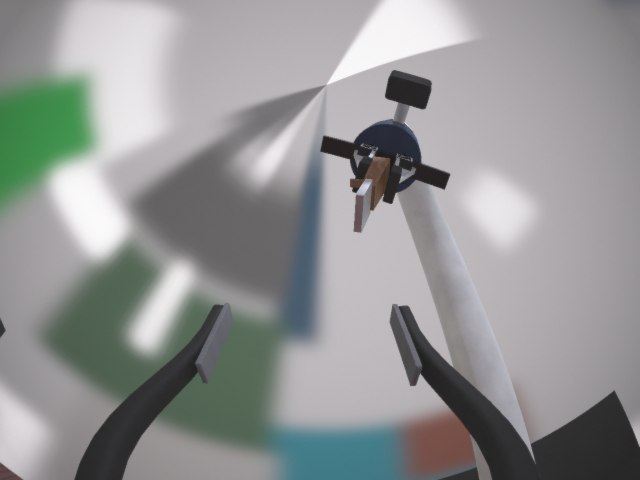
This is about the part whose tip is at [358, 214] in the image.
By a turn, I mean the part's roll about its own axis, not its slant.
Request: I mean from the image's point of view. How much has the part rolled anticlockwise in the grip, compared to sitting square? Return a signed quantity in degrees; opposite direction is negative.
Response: 11
